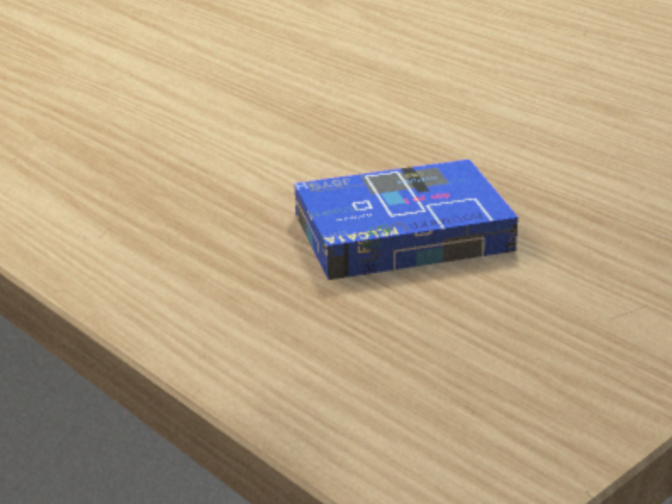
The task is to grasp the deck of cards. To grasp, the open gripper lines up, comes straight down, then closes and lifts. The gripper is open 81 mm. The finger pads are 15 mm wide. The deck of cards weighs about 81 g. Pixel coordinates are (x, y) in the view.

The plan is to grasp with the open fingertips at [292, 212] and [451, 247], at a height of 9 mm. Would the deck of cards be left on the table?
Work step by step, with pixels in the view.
Way in: a finger hits the deck of cards at [461, 226].
Answer: Yes
